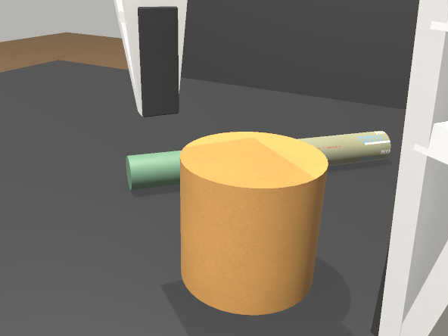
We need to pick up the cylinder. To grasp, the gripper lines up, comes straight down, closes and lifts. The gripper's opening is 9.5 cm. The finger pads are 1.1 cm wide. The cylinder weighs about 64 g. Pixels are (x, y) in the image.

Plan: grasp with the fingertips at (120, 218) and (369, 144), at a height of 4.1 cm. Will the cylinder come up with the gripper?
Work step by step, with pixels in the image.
Way in: clear.
The fingers overlap it by 0.3 cm from their tips.
Width at the pads: 4.4 cm
Once gripped, the pads press on it about 5° from head-on.
Weight: about 64 g
Center of mass: (249, 216), 0.9 cm horizontally from the middle of where it's gripped
The pads can hold that.
Answer: Yes
